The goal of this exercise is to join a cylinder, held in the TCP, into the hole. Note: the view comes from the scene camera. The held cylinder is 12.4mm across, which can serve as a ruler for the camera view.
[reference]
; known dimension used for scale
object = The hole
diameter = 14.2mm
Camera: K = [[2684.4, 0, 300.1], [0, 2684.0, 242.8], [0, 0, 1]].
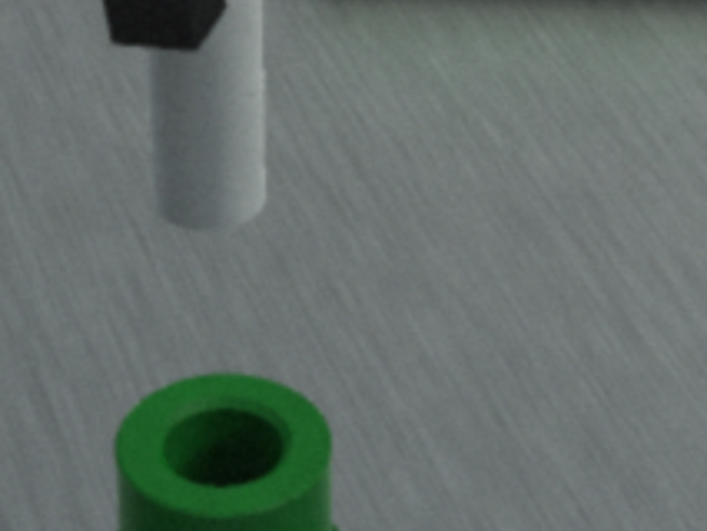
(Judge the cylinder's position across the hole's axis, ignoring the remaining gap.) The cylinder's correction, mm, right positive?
0.7 mm
